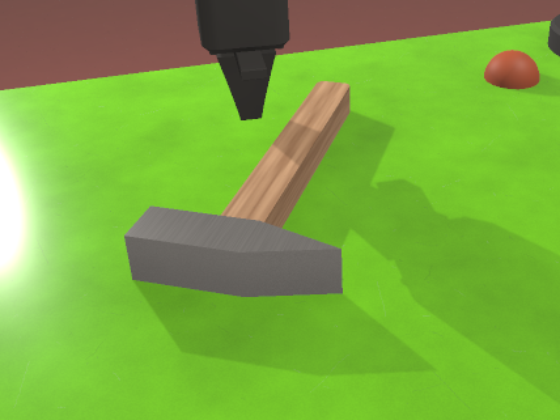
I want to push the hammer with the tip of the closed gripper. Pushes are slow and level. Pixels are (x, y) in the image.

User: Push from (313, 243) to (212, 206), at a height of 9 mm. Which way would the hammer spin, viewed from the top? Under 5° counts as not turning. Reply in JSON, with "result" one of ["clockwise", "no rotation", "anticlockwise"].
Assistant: {"result": "anticlockwise"}
